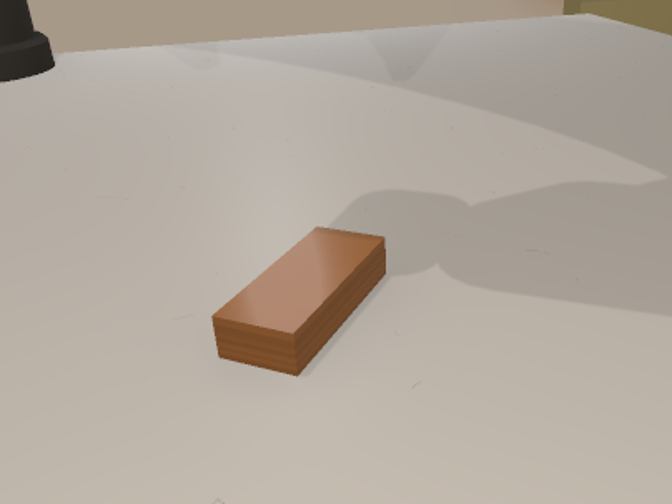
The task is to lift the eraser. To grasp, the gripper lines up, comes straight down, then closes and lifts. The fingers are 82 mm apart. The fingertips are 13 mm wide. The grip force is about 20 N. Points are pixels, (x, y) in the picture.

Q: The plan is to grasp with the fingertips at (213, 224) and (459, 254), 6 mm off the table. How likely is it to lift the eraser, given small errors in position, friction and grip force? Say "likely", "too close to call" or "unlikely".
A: unlikely
